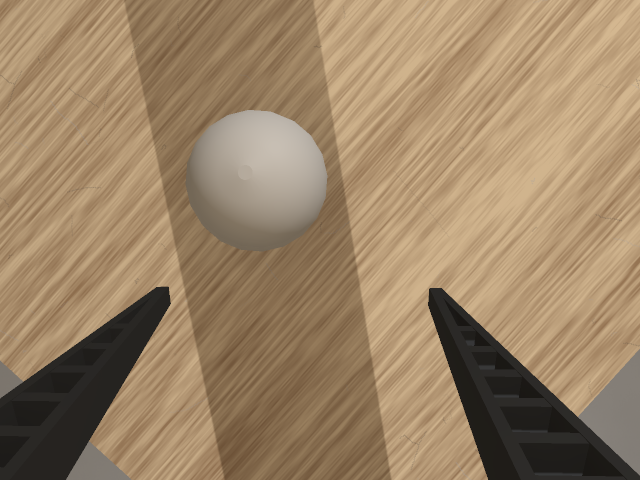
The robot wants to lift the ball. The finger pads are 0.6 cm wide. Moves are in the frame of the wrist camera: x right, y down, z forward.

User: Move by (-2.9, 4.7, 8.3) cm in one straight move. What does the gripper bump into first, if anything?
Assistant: Nothing

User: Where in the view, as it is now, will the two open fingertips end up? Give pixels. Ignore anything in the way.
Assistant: (162, 376) and (324, 377)

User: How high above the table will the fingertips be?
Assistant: 3.6 cm

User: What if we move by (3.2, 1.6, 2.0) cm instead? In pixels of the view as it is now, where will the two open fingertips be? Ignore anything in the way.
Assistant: (285, 338) and (513, 339)

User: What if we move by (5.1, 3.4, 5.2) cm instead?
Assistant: (338, 366) and (529, 368)

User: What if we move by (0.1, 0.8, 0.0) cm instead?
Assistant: (173, 324) and (432, 326)
